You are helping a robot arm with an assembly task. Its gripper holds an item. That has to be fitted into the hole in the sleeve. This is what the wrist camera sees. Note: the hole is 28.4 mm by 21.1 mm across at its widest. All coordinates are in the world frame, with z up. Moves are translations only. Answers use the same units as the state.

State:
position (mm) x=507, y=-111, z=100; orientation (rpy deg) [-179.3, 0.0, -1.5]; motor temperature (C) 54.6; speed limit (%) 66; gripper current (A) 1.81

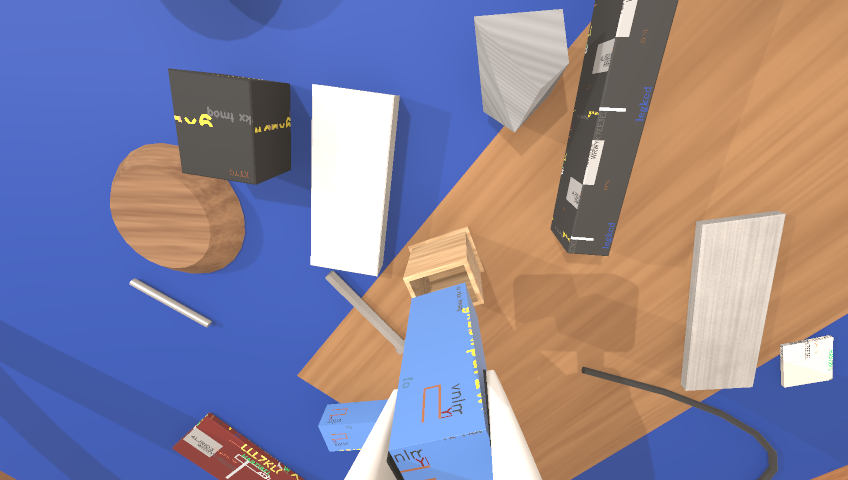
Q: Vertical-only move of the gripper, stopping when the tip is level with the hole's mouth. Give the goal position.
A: x=507, y=-111, z=90
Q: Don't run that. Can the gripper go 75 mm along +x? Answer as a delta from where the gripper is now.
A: x=75, y=0, z=0
